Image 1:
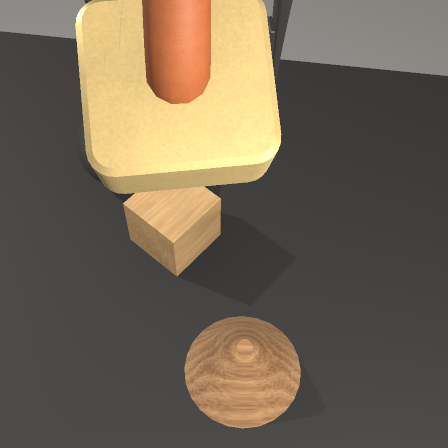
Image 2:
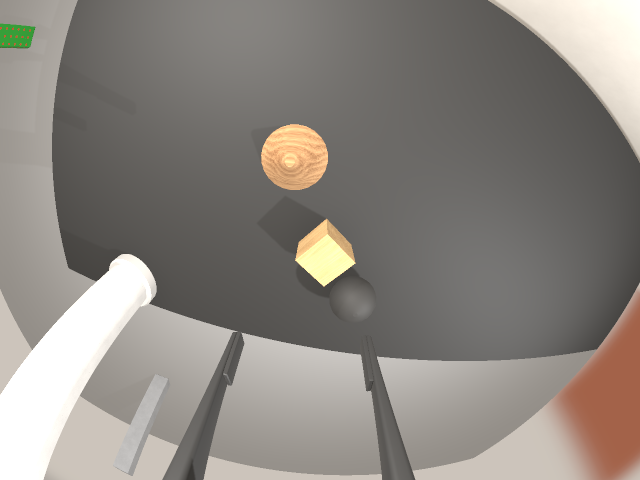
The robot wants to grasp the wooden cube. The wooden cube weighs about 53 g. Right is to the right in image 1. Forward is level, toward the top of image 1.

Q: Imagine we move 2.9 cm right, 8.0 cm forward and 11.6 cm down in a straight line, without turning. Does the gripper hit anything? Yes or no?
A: No
